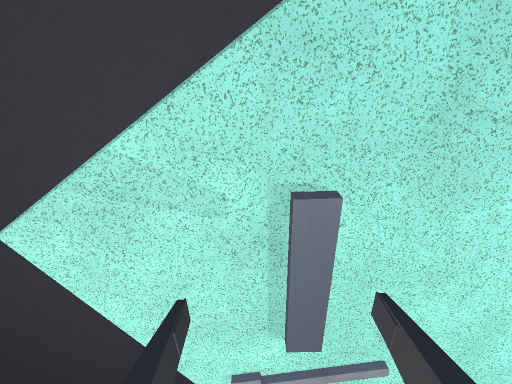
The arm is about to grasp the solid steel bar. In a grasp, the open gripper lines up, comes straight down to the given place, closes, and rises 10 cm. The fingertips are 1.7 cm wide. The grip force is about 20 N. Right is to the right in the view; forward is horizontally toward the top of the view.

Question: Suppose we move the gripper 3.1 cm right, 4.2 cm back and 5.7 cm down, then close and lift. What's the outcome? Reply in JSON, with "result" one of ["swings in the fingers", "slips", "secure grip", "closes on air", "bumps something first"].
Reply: {"result": "secure grip"}

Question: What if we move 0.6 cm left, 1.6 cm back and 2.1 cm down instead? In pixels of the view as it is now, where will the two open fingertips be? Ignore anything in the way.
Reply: (190, 298) and (344, 293)

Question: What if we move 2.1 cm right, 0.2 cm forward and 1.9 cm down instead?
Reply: (229, 280) and (392, 274)

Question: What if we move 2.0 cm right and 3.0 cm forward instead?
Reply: (220, 266) and (424, 259)

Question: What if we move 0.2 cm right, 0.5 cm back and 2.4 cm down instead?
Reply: (201, 283) and (357, 277)
